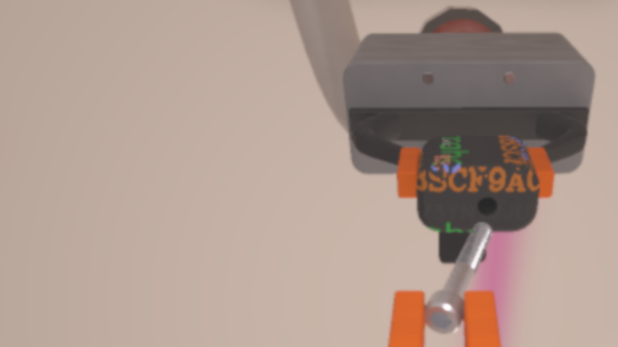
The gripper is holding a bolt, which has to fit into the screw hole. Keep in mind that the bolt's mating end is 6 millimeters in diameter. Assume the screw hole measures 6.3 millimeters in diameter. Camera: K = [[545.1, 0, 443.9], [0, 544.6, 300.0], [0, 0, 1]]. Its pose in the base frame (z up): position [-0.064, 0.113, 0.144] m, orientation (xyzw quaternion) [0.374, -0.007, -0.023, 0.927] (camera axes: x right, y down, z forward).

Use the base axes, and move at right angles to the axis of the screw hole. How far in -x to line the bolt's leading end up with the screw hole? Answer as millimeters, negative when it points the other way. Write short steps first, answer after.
Move right ≈ 2.4 mm, along [0.98, -0.08, -0.16]
Move away from the camera ≈ 1.1 mm, along [0.17, 0.16, 0.97]
x: 2.4 × 0.98 + 1.1 × 0.17 = 2.5 mm
Answer: -2.5
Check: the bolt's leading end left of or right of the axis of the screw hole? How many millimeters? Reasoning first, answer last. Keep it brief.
Tip at (482, 231), screw hole at (487, 206)
Gap along the axis ≈ 17.6 mm
Pushed straight in, it lands at (479, 204)
Its miss has a component of 7.4 px left
Scale that way ≈ 3.17 px/mm
Offset = 7.4 / 3.17 = 2.3 mm
Answer: 2.3 mm left
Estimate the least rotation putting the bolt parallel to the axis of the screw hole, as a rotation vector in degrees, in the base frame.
[-2, -3, -16]
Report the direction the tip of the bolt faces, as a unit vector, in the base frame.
[0.24, -0.96, 0.13]
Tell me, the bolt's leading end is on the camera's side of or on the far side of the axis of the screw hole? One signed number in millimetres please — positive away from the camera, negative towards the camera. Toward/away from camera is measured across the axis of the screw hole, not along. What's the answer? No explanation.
-1.1
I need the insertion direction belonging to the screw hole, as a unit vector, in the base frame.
[-0.05, -0.98, 0.17]
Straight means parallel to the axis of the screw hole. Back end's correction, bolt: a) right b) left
a
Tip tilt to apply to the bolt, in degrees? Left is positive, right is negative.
+17°
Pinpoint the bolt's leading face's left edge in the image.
(473, 231)
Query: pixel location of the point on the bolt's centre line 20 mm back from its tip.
(465, 268)
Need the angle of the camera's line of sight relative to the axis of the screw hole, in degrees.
27
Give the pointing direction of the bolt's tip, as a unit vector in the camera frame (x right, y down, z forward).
[0.29, -0.59, 0.75]
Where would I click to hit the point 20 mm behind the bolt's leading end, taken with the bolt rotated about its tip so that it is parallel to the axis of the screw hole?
(487, 268)
